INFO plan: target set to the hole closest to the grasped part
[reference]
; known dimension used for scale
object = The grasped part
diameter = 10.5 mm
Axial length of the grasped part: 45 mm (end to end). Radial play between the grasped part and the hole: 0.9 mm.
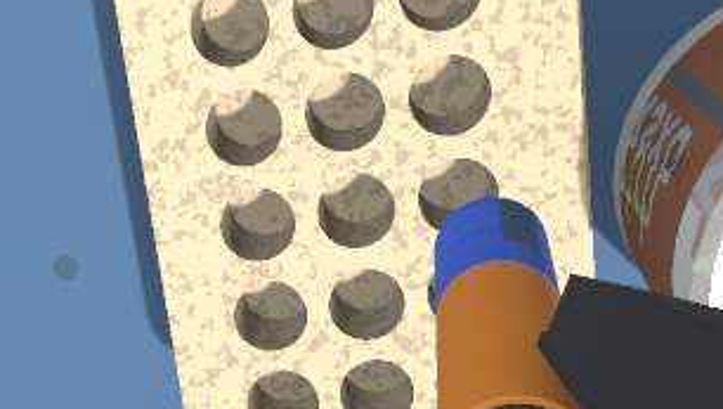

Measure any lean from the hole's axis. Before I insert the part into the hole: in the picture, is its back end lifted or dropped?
Dropped

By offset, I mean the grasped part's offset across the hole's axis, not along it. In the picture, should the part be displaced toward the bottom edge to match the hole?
Yes
